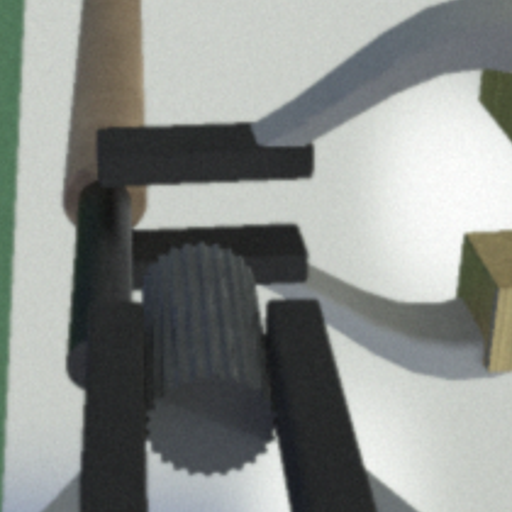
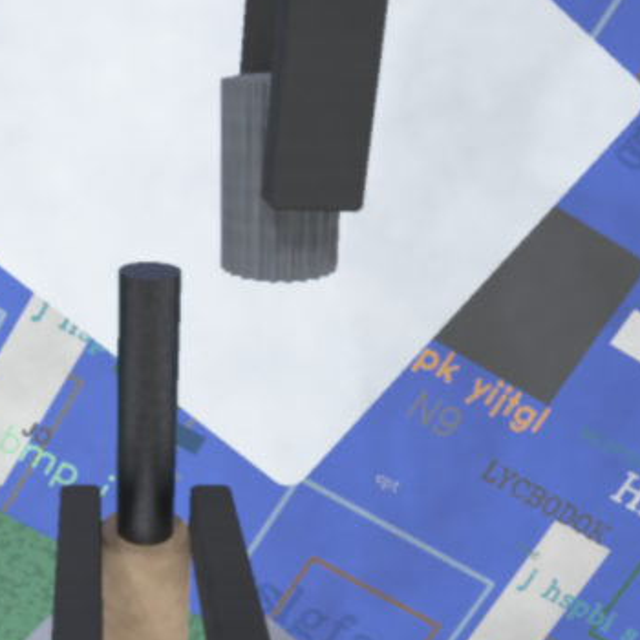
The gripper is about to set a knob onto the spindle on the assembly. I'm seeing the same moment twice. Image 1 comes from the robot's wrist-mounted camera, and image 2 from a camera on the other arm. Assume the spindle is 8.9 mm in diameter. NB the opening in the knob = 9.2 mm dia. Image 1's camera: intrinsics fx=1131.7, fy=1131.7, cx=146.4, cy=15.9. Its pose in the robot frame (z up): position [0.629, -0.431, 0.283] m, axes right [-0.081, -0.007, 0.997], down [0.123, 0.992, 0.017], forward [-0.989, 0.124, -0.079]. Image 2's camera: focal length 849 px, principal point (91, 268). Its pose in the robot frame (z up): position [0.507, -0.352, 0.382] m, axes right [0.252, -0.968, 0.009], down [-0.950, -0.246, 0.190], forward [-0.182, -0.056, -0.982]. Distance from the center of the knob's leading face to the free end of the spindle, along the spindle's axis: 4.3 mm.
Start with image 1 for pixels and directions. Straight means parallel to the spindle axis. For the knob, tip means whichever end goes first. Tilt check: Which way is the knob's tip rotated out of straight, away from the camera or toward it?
The tip is rotated 2° toward the camera.
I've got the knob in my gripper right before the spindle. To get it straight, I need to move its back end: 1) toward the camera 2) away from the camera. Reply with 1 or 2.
1
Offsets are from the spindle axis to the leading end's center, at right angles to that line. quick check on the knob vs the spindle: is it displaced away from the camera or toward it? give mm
toward the camera, 14.7 mm
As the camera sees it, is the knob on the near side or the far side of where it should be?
the near side
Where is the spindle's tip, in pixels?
(99, 366)
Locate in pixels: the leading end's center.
(198, 289)
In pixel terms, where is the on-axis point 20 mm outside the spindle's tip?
(95, 480)
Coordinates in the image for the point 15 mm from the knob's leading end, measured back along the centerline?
(206, 374)
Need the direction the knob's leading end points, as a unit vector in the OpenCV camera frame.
[-0.01, -0.41, 0.91]
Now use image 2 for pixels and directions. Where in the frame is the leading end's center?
(278, 266)
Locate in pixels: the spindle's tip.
(150, 270)
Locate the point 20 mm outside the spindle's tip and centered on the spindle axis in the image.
(153, 125)
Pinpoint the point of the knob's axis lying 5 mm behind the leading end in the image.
(278, 226)
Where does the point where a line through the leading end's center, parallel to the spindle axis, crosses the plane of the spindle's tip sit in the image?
(276, 299)
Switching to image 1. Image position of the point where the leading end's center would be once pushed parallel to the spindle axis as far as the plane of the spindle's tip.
(196, 269)
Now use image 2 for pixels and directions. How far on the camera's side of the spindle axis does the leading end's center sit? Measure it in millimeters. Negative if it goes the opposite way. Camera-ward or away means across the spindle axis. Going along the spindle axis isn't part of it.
+10.4
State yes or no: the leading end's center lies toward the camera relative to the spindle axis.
yes
